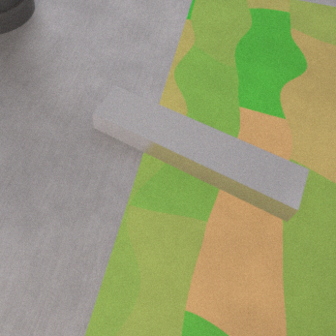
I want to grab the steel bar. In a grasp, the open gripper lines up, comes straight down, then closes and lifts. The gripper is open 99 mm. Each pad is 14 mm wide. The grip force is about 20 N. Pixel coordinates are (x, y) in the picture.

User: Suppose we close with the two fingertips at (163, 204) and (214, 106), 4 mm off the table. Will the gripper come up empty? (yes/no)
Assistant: no
